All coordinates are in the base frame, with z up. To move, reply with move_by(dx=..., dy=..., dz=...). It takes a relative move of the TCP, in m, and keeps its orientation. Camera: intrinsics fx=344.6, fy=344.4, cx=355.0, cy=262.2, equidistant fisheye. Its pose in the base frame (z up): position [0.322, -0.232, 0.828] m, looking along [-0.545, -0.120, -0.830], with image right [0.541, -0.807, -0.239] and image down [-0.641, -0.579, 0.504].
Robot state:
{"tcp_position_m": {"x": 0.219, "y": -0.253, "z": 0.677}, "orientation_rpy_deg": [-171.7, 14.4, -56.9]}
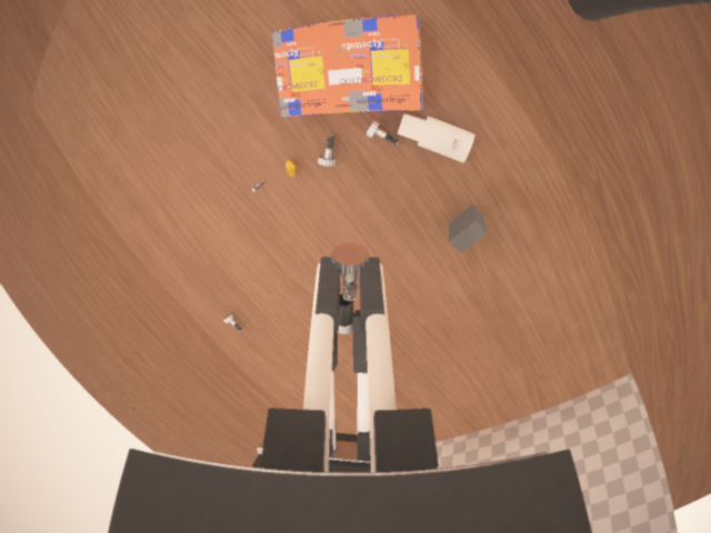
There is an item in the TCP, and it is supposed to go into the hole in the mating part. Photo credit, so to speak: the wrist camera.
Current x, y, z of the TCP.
{"x": 0.219, "y": -0.253, "z": 0.677}
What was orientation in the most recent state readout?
[-171.7, 14.4, -56.9]
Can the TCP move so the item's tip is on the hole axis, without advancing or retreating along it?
move_by(dx=-0.002, dy=0.004, dz=-0.002)
